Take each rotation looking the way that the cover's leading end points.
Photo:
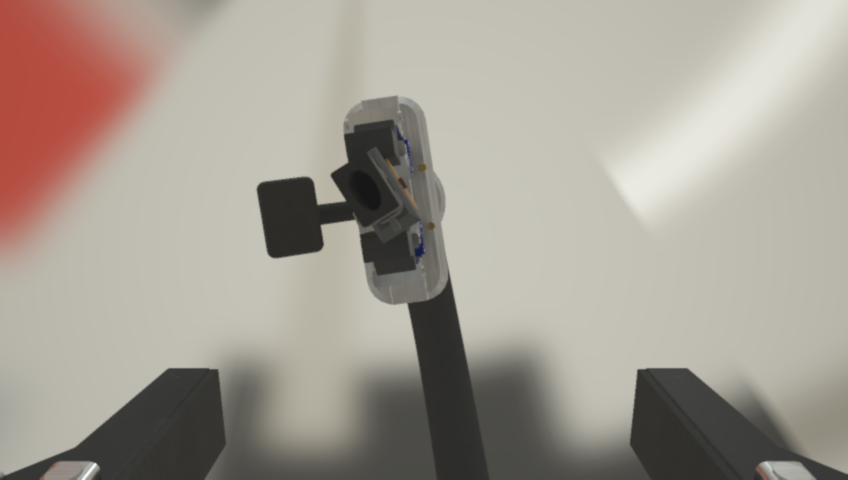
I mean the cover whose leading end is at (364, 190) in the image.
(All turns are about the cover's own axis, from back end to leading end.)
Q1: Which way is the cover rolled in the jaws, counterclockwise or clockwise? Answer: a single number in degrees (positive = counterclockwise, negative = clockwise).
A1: -24
